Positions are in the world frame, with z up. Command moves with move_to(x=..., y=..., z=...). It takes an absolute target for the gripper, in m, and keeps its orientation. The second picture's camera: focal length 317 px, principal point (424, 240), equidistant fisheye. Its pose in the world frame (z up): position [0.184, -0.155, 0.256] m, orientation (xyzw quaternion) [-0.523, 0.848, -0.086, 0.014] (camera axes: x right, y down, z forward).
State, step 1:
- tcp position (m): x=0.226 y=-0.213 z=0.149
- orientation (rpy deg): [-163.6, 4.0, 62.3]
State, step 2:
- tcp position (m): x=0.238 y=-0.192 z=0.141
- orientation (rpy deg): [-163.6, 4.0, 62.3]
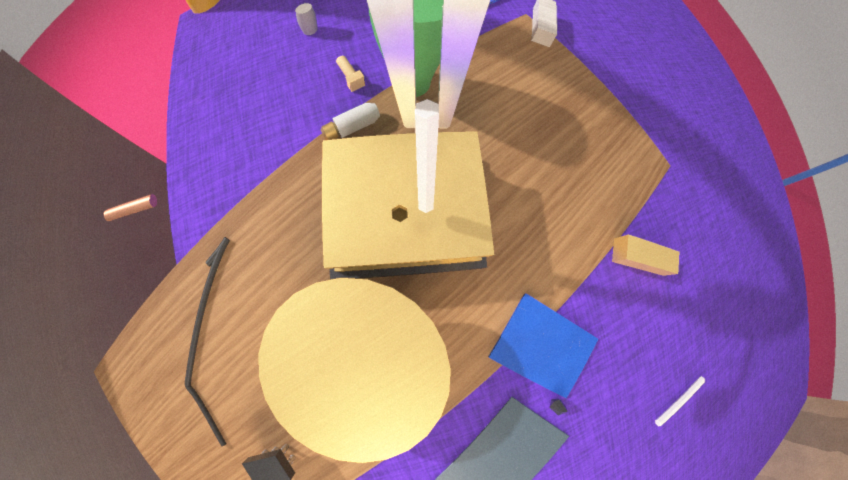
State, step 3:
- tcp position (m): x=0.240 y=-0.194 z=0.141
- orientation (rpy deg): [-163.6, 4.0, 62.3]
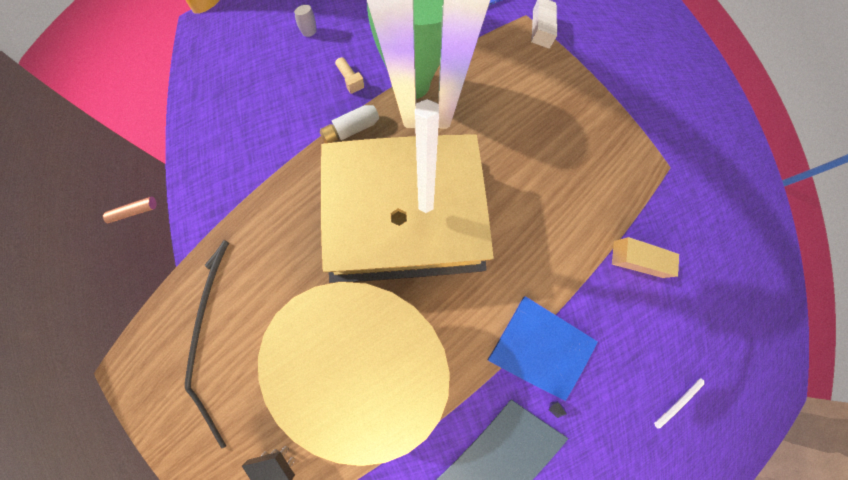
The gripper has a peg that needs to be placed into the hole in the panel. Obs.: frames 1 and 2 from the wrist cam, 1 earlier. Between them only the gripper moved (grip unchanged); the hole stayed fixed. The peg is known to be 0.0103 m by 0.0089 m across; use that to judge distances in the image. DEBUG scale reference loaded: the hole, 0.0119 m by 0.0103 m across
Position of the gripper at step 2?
x=0.238 y=-0.192 z=0.141
